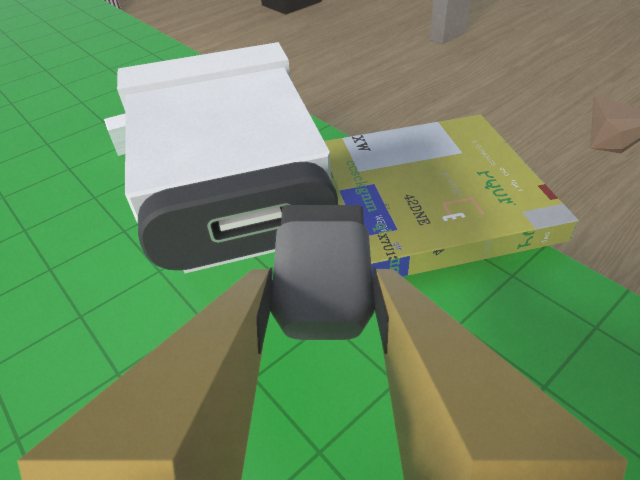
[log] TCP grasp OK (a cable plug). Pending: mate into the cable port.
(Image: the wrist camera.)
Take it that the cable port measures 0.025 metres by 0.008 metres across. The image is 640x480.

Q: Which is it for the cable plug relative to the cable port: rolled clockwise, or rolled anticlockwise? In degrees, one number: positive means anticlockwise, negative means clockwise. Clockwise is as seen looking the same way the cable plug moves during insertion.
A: -2

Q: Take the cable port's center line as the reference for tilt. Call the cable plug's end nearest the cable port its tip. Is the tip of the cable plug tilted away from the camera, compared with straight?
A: No

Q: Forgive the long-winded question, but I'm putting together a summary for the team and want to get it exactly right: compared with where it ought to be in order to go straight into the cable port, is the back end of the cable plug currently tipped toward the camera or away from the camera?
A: Away

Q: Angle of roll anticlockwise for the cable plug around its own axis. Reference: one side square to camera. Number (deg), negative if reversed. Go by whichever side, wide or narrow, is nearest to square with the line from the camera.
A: 0

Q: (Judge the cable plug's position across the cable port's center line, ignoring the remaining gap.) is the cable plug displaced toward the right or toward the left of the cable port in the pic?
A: toward the right

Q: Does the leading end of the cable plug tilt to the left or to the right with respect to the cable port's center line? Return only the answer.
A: Right

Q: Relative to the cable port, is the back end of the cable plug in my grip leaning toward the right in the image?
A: No
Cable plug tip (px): (322, 213)
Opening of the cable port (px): (251, 222)
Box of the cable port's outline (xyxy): [209, 204, 291, 241]
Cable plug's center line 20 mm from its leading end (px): (322, 265)
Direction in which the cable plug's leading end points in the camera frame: [0.00, -0.77, 0.64]
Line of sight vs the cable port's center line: 41°
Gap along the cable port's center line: 7 mm
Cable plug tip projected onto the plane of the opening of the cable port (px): (316, 200)
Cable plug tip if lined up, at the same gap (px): (255, 236)
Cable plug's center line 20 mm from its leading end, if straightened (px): (342, 257)
